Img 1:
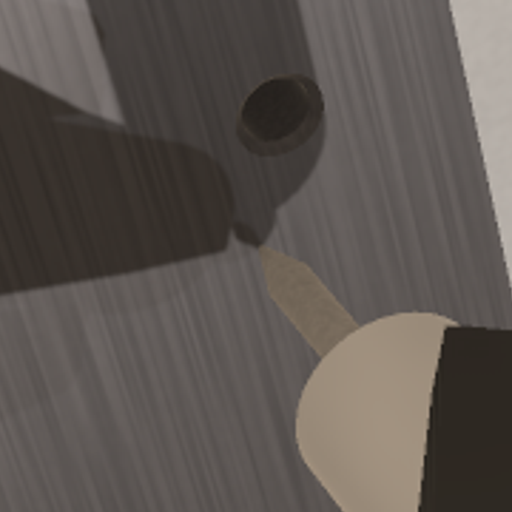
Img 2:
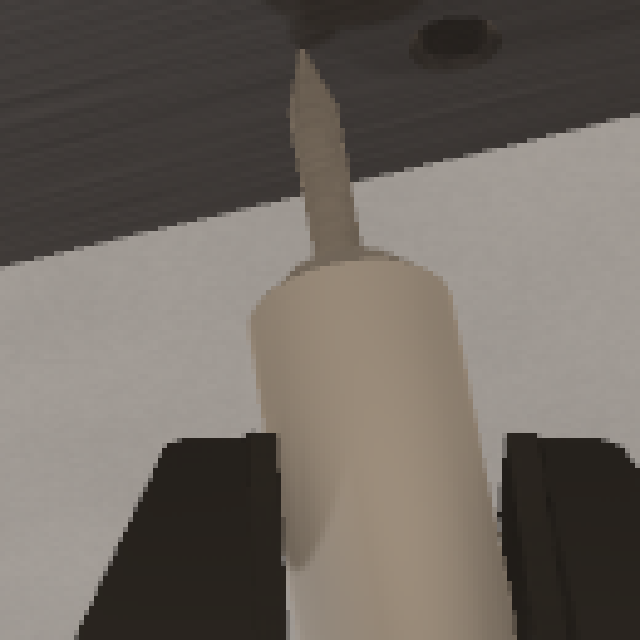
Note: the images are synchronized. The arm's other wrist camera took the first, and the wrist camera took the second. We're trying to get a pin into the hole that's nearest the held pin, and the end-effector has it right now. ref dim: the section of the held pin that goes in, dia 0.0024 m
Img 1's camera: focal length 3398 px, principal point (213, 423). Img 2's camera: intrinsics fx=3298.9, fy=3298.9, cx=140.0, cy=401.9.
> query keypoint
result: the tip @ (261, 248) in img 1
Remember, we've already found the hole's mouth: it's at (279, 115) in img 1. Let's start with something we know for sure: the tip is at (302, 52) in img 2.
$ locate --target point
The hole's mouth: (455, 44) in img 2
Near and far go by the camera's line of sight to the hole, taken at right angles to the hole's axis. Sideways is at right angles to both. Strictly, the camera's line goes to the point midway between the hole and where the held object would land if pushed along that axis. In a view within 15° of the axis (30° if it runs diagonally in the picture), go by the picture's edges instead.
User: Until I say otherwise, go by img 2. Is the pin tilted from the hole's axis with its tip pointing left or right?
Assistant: left
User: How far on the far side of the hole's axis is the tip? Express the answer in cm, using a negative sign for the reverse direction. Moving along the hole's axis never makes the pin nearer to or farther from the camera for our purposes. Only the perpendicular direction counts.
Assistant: -0.1
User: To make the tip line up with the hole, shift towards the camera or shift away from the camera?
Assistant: away
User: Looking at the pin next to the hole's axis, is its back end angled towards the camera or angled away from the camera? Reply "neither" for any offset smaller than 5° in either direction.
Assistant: neither
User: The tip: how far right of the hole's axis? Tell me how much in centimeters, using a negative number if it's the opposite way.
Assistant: -0.8
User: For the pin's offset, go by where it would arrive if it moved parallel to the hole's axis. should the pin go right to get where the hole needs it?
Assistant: yes
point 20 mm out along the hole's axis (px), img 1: (448, 334)
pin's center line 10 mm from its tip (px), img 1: (341, 343)
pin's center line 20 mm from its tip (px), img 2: (363, 388)
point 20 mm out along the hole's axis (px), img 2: (495, 381)
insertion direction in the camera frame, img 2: [-0.05, -0.86, 0.50]
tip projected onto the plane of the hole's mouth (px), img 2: (302, 49)
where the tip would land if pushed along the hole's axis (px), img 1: (260, 246)
